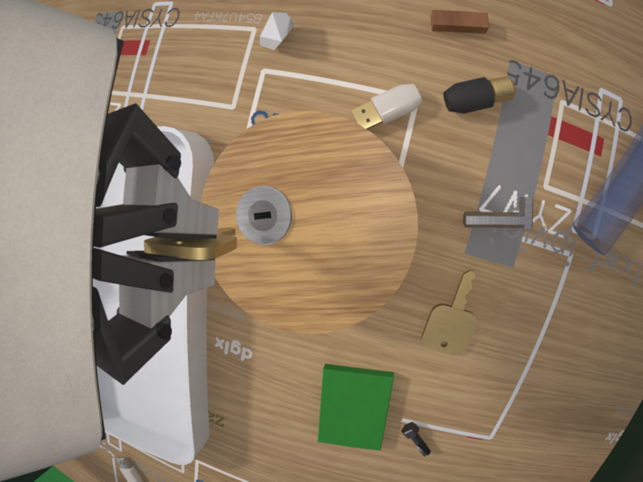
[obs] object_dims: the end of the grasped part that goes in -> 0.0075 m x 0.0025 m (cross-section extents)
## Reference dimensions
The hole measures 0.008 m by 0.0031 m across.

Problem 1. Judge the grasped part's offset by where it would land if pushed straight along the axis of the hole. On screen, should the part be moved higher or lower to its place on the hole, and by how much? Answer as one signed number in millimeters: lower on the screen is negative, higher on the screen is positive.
+2.7 mm

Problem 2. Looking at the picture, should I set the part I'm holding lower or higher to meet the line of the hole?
higher

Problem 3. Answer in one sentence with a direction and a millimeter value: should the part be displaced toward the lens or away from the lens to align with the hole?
It should be displaced 12.2 mm toward the lens.

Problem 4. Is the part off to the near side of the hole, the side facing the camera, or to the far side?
far

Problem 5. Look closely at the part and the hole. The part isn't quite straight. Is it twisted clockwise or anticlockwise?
clockwise

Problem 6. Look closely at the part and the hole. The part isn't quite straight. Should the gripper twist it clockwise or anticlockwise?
anticlockwise

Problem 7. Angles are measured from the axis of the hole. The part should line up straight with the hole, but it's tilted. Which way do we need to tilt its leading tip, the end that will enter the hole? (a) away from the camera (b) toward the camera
b

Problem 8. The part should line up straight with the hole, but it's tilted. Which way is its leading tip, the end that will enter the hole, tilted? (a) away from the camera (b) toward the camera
a

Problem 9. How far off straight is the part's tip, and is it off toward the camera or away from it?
2.1°, away from the camera
